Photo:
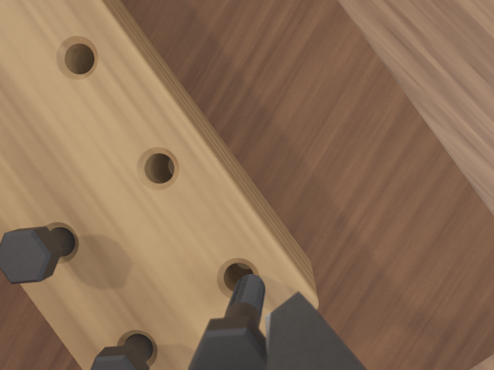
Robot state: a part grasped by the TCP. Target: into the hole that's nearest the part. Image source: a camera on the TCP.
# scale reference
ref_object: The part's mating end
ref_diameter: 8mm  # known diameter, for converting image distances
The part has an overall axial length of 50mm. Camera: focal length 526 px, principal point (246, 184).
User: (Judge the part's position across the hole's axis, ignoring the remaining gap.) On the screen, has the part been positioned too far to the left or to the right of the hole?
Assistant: It has been positioned too far to the right.
